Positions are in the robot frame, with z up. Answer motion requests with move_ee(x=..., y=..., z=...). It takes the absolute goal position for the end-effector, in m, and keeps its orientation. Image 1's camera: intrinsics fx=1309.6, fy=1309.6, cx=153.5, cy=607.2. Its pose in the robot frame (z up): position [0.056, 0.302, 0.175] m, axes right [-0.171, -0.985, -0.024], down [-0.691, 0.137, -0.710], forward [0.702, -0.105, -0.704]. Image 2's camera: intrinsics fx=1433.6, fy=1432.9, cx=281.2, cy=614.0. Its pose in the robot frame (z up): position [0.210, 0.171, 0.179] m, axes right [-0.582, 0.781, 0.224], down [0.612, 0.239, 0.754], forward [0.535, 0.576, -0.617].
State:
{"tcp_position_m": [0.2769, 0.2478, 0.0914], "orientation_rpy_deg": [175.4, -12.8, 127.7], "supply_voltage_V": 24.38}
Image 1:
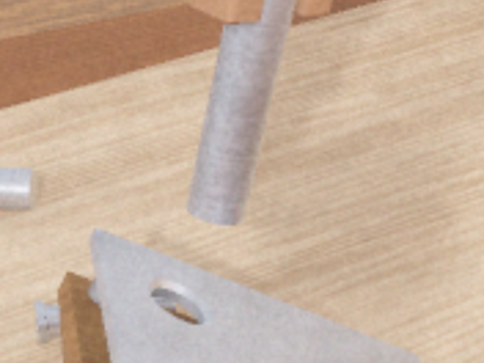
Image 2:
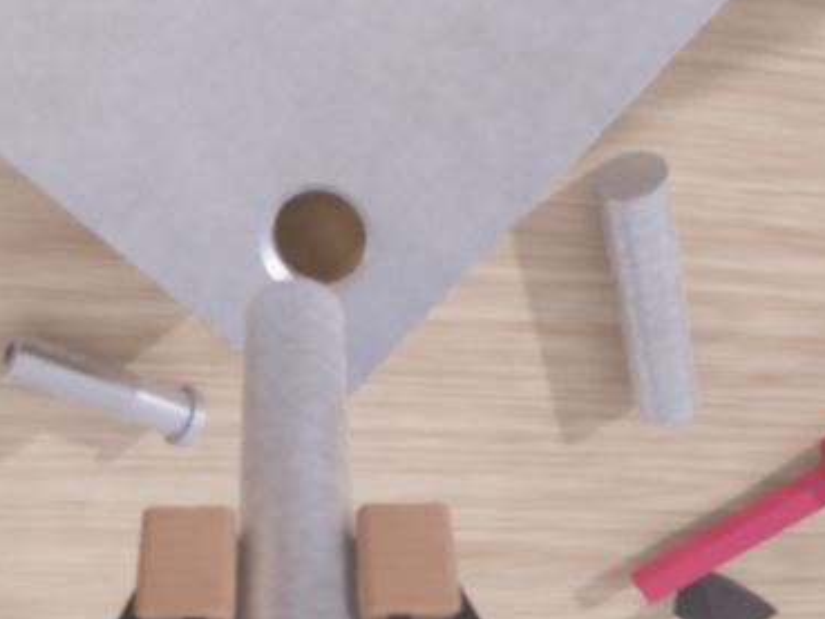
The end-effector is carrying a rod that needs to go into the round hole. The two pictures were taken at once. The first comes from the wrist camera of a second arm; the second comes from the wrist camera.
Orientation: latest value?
[175.4, -12.8, 127.7]
